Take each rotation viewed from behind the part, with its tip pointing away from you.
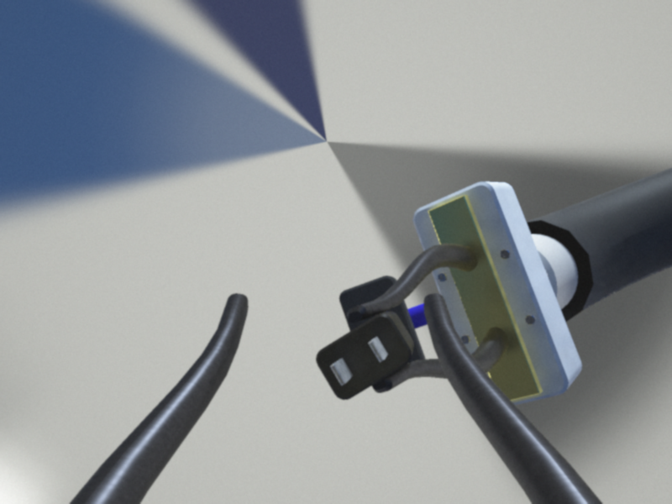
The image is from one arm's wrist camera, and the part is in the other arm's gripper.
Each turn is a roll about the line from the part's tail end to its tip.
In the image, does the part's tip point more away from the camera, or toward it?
Toward
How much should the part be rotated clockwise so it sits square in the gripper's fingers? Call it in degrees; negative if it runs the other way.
-12
